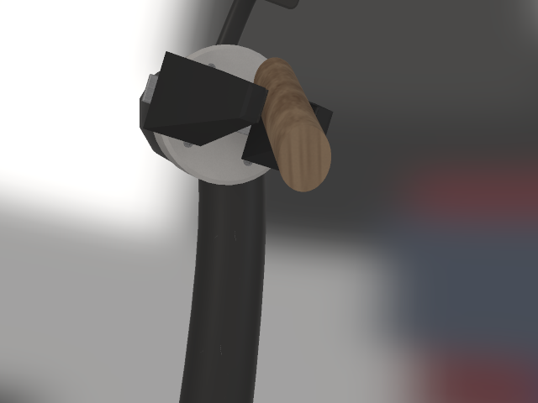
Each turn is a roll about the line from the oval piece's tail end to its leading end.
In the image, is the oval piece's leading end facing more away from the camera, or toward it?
toward

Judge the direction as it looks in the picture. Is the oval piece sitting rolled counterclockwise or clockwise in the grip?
counterclockwise

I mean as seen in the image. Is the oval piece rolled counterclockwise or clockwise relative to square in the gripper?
counterclockwise

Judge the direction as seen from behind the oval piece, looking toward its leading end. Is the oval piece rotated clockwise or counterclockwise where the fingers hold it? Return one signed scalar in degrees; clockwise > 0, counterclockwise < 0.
27.0

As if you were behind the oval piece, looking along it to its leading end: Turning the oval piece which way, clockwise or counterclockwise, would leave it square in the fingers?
counterclockwise
